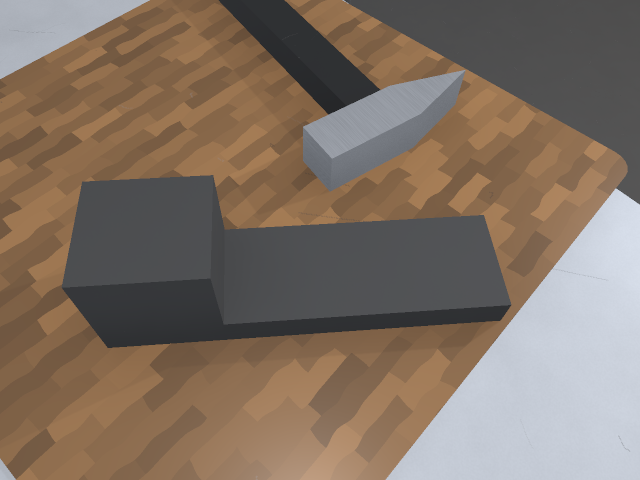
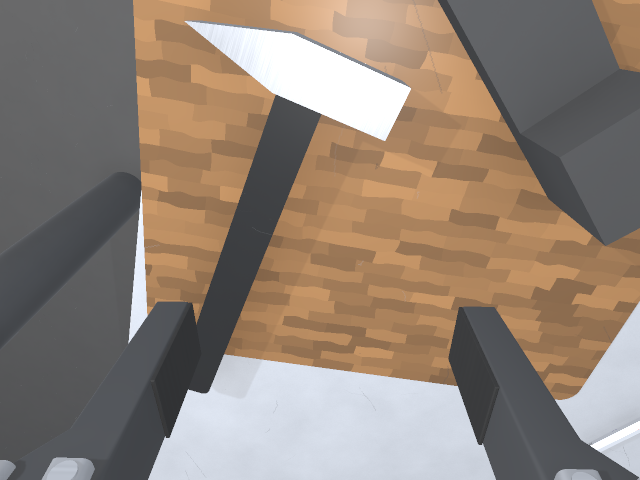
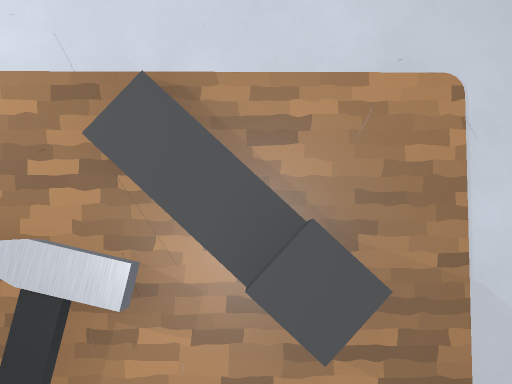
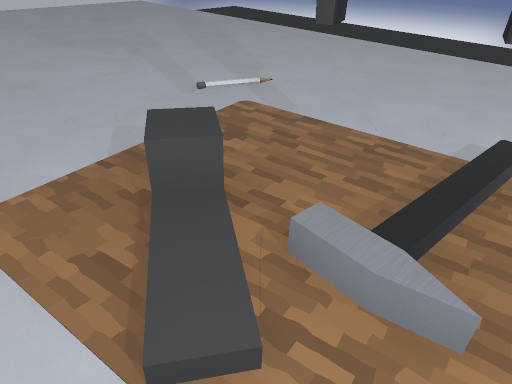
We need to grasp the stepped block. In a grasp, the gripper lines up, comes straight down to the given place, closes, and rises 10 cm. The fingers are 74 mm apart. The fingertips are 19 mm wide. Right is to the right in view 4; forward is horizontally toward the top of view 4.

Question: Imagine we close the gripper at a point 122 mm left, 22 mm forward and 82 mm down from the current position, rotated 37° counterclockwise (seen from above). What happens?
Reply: It's held firmly, and lifts cleanly.
